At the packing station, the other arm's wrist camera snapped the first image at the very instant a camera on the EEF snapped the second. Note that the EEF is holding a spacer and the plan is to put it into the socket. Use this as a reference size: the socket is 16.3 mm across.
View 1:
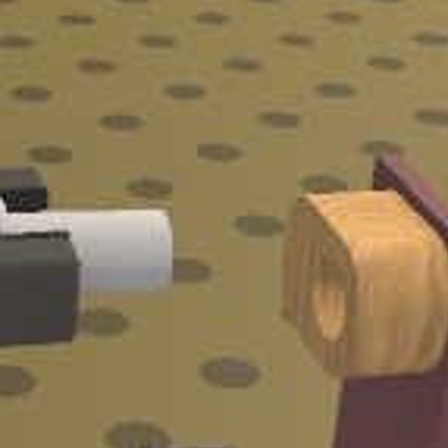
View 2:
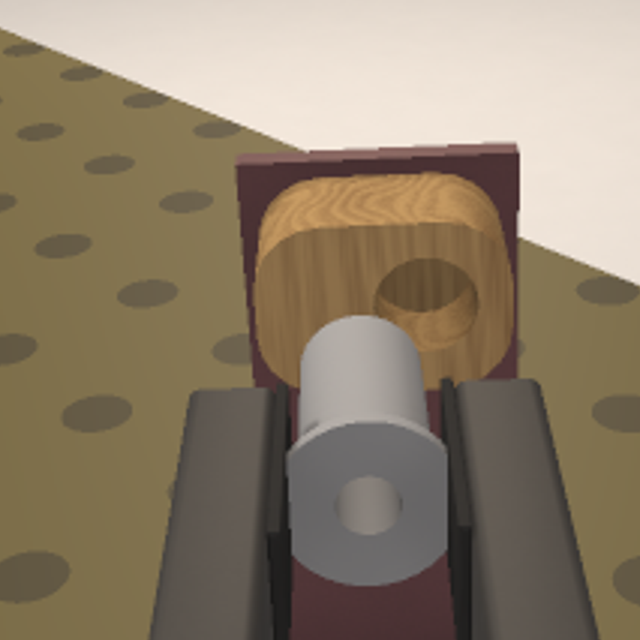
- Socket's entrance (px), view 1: (328, 298)
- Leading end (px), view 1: (160, 251)
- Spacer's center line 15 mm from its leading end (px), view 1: (85, 253)
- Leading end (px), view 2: (360, 370)
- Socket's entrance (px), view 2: (426, 305)
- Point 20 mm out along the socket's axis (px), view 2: (433, 370)
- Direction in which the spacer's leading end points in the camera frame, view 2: [-0.03, -0.40, 0.92]
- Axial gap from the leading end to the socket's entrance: 31.9 mm
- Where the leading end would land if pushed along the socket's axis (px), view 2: (357, 265)
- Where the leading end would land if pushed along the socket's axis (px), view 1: (315, 241)
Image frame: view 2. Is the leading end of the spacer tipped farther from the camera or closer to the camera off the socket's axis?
Farther
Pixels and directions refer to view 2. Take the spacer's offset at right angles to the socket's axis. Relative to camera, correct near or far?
Far
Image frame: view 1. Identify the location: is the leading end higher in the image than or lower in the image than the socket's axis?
Higher
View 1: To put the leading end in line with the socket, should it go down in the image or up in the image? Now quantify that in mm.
Down, 11.3 mm
